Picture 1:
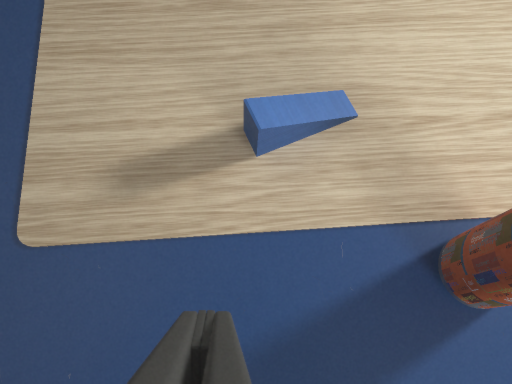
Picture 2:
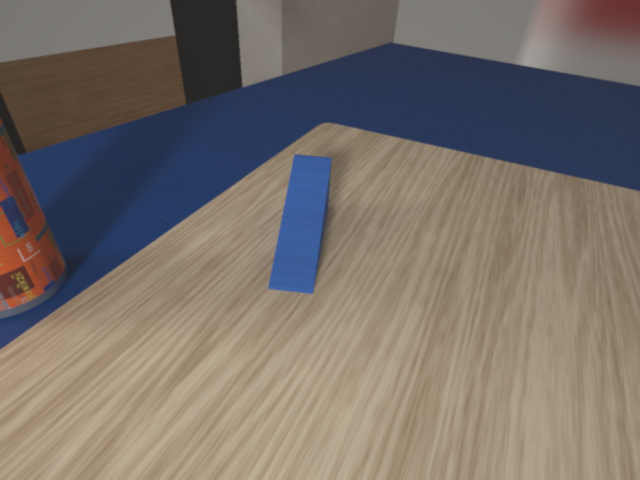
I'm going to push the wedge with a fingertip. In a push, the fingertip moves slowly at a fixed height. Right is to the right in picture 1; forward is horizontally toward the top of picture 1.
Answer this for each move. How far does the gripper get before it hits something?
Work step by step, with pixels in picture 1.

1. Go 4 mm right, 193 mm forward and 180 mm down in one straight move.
Path of the gripper's tip: (207, 335) to (238, 94)
Height above the table: 170 mm to -10 mm
After 201 mm, a finger hits the wedge at (244, 106).
Answer: About 201 mm
